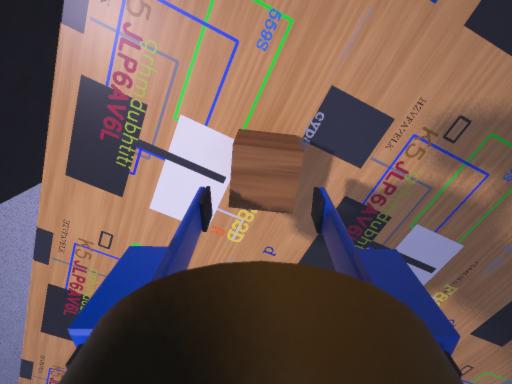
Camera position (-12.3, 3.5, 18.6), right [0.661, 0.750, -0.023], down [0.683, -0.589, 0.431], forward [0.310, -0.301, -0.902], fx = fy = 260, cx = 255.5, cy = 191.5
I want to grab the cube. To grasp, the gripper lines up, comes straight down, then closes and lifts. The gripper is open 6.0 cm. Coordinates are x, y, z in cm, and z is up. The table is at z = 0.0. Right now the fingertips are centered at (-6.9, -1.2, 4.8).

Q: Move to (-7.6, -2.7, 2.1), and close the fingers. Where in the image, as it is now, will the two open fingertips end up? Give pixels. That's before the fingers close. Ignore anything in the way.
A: (197, 188) and (282, 188)

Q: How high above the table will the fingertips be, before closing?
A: 2.1 cm

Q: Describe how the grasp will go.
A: A finger hits the cube on the way in.

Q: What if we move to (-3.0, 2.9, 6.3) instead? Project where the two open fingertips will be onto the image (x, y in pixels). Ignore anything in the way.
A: (309, 217) and (421, 218)

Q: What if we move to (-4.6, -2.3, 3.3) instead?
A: (228, 222) and (315, 223)

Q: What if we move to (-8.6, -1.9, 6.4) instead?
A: (175, 200) and (288, 201)

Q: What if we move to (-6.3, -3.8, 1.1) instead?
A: (202, 203) and (281, 203)

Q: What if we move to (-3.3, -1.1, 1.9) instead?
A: (254, 213) and (336, 214)

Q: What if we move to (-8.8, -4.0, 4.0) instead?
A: (162, 200) and (256, 200)

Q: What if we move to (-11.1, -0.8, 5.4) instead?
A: (157, 146) and (272, 147)
